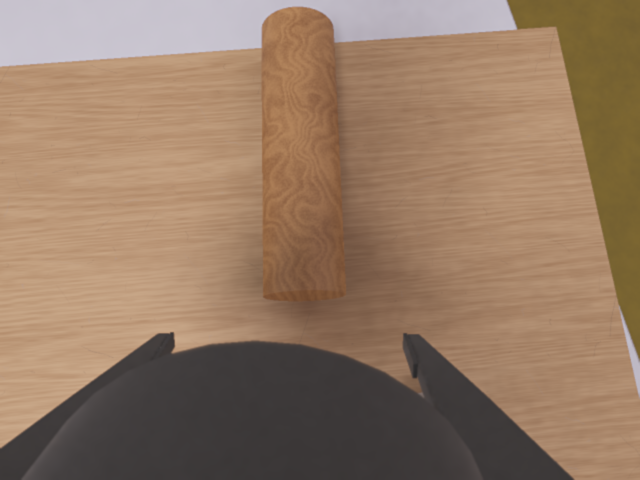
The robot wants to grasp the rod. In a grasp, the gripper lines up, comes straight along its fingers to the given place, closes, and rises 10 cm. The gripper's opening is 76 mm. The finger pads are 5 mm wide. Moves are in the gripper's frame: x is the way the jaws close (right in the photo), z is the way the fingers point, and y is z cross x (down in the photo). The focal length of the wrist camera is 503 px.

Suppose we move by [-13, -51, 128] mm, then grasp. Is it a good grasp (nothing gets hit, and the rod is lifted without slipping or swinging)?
Yes.

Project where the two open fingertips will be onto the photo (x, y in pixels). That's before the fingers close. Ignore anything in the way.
[209, 146] and [347, 146]

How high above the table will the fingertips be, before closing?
14 mm
